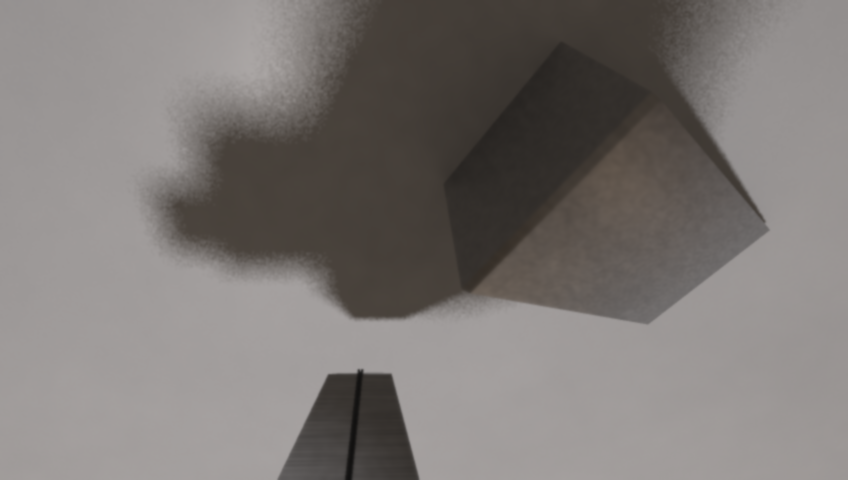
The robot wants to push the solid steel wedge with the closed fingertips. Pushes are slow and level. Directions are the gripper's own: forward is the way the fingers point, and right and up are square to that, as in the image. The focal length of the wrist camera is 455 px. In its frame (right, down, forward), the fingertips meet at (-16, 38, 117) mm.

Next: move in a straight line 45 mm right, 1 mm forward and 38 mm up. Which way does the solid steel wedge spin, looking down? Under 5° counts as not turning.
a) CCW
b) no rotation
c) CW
b

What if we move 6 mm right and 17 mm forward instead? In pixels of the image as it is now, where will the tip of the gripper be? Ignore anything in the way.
(386, 338)

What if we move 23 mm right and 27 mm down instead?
(444, 447)

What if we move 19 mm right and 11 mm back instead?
(437, 424)

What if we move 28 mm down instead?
(365, 450)

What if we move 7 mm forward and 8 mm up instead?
(362, 345)

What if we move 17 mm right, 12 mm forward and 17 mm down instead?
(422, 392)
